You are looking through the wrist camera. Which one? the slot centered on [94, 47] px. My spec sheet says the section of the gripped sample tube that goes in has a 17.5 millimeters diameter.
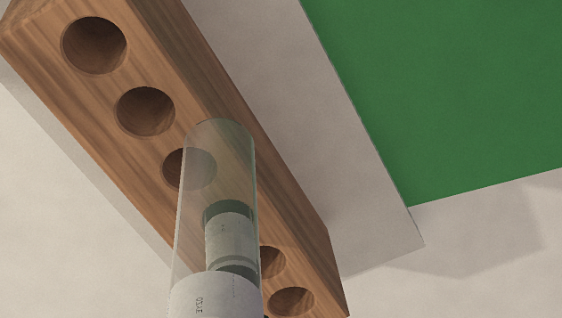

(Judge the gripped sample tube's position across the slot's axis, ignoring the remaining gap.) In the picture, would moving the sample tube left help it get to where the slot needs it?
Yes
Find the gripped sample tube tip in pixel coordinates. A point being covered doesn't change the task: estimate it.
[218, 145]
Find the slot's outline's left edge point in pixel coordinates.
[62, 44]
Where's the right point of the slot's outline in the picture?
[127, 50]
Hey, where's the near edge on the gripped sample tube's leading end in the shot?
[223, 118]
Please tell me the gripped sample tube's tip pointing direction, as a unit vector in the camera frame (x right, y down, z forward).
[0.04, -0.61, 0.79]
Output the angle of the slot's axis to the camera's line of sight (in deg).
28°
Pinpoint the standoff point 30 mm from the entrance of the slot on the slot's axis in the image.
[82, 100]
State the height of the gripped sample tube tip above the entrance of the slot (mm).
43.9 mm
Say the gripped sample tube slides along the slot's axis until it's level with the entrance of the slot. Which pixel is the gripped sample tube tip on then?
[212, 60]
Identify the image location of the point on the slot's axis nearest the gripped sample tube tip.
[74, 130]
